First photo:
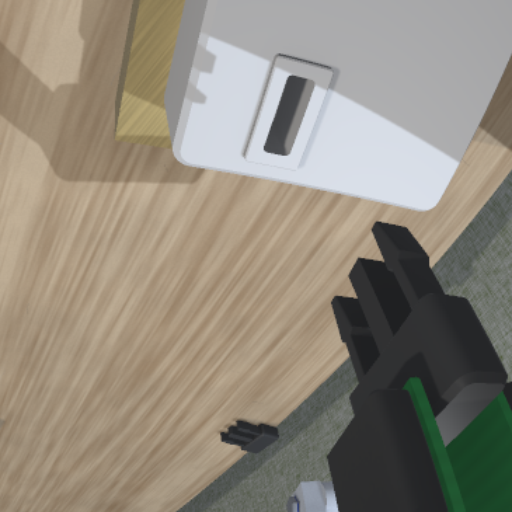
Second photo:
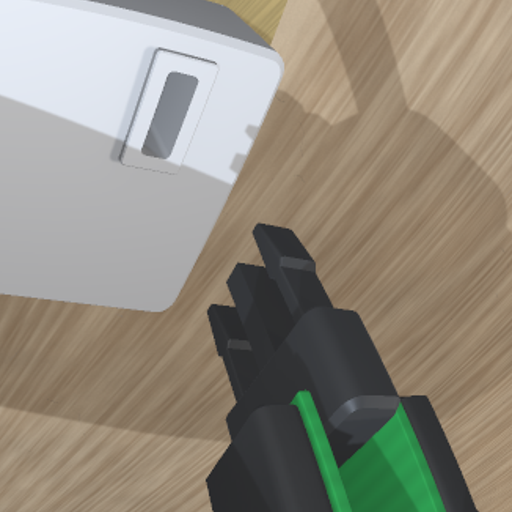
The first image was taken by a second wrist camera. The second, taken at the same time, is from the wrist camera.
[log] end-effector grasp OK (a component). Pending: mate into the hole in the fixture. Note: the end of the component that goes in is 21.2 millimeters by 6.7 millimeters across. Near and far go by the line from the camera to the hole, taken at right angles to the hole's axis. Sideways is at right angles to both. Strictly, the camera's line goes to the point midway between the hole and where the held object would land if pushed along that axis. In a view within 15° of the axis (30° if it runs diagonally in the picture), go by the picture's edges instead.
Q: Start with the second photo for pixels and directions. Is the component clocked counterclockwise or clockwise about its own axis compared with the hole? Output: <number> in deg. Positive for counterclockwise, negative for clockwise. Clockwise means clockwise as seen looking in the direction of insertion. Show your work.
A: Across its tip, its midline runs from (223, 314) to (275, 226)
Matched to the hole, that would run from (223, 314) to (275, 226)
So it's rolled about 0°
Answer: 0
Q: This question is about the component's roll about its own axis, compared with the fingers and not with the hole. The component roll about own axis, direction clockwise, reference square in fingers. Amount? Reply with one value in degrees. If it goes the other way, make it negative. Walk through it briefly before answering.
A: Across its tip, its midline runs from (223, 314) to (275, 226)
Square in the fingers, that would run from (228, 315) to (269, 225)
So it's rolled about 7° clockwise
Answer: +7
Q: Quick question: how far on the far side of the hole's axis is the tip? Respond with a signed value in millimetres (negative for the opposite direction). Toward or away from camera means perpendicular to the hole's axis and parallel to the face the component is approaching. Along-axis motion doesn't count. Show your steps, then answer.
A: The second photo: tip at (248, 272), hole at (169, 116)
The first photo: tip at (368, 267), hole at (288, 117)
Let g be the gap along the axis, d the offset away from the second photo's camera, and s the offset to the right in the second photo
s ≈ 0.1 mm
In the second photo it looks 27.0 mm out along the axis: 0.54 g + 0.84 d = 27.0
In the first photo it looks 29.1 mm out along the axis: 0.51 g - 0.86 d - 0.02 s = 29.1
Solving: g = 53.4 mm, d = -2.2 mm
Answer: -2.2
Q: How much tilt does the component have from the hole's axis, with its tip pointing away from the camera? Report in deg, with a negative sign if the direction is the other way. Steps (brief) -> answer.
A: If it were straight, the component would be seen about 49° from end-on
It's seen about 49° from end-on
Its tail end leans 49 - 49 = 0°
Answer: 0
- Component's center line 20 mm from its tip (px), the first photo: (408, 356)
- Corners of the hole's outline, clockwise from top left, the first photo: (288, 74), (316, 81), (288, 156), (262, 151)
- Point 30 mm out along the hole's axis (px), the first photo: (326, 182)
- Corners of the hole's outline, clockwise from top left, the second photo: (169, 70), (200, 77), (168, 159), (139, 154)
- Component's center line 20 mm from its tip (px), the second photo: (290, 374)
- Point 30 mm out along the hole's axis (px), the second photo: (210, 193)
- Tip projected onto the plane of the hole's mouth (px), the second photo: (165, 109)
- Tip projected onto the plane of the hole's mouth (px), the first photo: (292, 123)
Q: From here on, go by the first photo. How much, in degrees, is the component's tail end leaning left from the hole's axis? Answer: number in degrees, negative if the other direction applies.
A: 0
